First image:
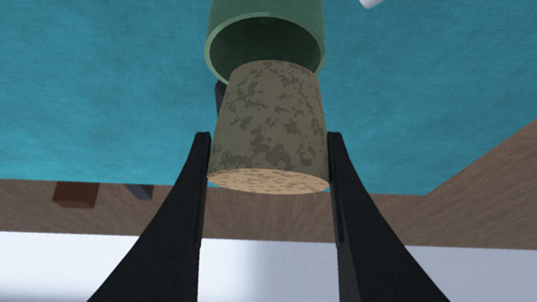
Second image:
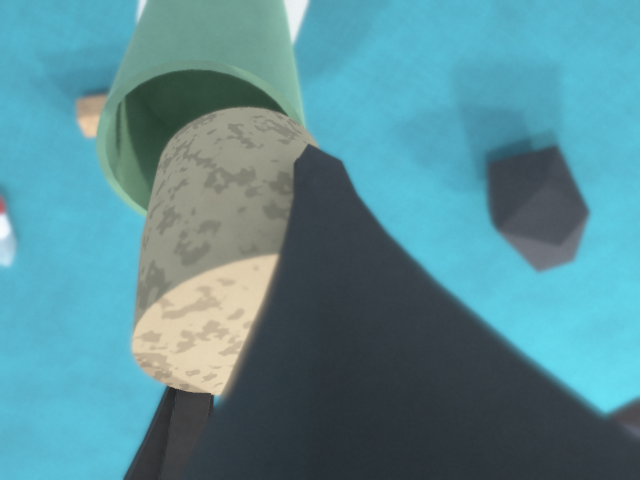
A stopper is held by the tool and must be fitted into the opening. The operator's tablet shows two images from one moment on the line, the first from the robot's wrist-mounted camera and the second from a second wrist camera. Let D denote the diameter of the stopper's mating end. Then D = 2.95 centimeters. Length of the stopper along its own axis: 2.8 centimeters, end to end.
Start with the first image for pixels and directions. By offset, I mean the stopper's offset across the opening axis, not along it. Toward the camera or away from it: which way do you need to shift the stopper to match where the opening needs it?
Toward
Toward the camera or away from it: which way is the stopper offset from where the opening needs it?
Away
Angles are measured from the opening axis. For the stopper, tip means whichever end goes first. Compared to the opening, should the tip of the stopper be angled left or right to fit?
Left.
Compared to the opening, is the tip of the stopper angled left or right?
Right.
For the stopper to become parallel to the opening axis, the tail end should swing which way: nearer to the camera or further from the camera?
nearer
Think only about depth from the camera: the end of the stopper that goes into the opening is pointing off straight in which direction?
Toward the camera
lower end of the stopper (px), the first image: [274, 83]
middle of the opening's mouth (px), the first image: [265, 59]
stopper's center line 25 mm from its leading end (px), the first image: [268, 170]
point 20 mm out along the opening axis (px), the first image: [262, 123]
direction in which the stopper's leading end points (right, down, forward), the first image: [0.06, -0.96, 0.28]
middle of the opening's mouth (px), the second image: [206, 159]
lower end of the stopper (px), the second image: [242, 175]
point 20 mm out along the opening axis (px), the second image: [198, 248]
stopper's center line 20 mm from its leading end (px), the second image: [261, 280]
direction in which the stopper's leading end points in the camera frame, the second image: [-0.22, -0.76, 0.62]
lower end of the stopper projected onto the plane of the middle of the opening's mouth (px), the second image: [242, 159]
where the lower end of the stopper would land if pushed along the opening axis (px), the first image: [274, 71]
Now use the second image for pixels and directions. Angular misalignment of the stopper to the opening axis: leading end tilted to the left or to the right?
left
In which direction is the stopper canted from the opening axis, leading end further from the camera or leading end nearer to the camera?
nearer
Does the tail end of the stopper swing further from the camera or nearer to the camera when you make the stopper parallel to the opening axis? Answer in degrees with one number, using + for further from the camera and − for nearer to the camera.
-5.5
